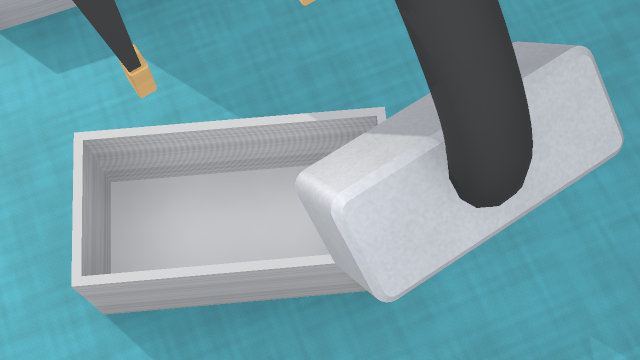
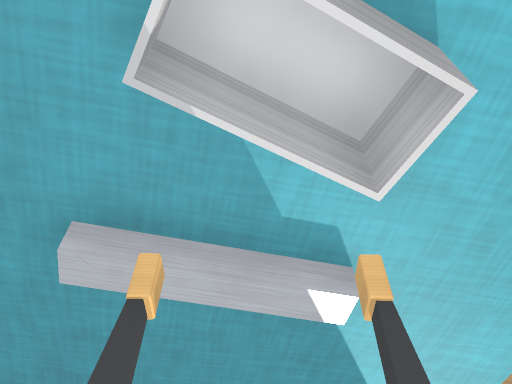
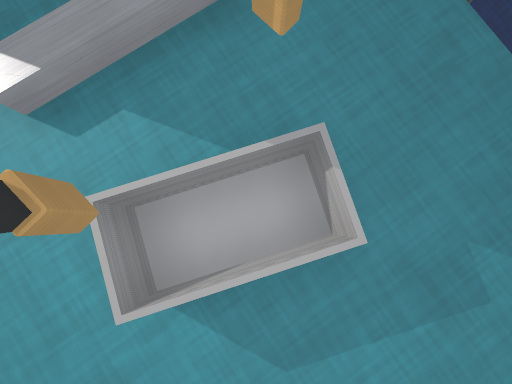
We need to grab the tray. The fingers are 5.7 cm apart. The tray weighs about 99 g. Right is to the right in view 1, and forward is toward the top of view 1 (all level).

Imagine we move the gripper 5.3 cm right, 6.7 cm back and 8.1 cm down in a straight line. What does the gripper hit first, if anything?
Nothing
